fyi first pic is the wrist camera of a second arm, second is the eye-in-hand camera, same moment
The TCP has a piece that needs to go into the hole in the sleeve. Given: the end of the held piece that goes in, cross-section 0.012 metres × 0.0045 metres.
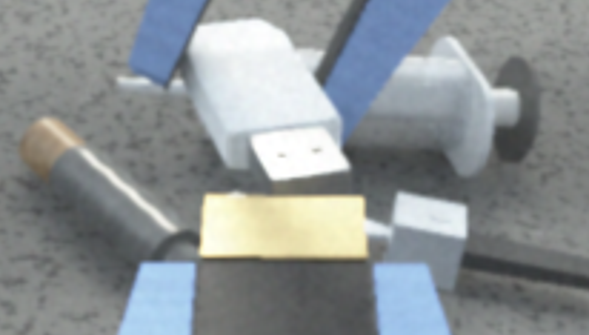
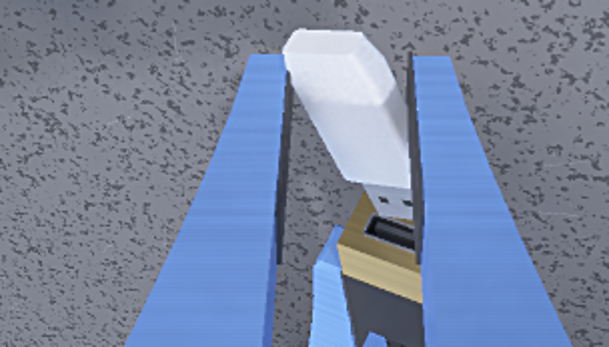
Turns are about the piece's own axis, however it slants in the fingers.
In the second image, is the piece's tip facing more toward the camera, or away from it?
Away

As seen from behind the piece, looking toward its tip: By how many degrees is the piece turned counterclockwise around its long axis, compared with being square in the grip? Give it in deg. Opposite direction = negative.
-25.6

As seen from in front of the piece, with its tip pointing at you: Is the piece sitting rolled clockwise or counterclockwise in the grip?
Counterclockwise

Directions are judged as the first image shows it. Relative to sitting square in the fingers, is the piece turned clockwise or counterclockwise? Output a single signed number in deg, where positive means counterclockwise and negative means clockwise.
+25.6

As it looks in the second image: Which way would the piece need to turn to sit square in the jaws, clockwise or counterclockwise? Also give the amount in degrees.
Counterclockwise, 25.6 deg
